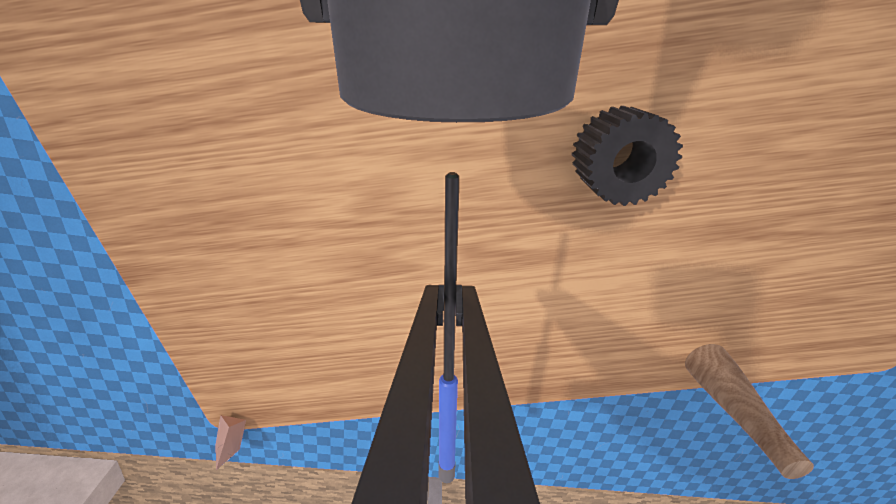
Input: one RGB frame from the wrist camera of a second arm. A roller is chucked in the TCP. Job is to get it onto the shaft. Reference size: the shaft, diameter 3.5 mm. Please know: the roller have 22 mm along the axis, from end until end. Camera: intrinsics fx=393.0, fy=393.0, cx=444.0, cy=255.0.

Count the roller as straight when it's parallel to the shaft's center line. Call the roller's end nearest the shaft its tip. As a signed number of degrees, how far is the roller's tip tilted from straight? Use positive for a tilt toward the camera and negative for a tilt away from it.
-3°

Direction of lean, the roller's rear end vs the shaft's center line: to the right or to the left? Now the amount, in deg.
0°
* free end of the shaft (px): (452, 173)
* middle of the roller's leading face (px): (456, 94)
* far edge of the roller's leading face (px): (456, 76)
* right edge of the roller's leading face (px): (569, 95)
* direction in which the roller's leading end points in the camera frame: [-0.01, 0.84, 0.54]
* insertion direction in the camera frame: [-0.01, 0.86, 0.50]
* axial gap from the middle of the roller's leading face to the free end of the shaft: 1.75 cm
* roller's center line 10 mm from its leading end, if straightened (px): (457, 41)
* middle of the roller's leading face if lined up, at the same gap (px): (453, 94)
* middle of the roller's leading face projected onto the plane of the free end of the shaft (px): (454, 173)
